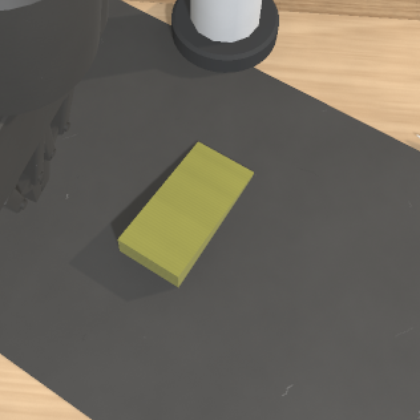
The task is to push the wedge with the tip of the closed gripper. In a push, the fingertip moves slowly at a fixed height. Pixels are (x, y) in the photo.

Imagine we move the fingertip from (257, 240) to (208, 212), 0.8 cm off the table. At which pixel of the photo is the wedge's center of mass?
(179, 221)

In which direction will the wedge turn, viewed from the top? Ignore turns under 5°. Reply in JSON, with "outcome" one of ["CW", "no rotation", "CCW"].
{"outcome": "CCW"}
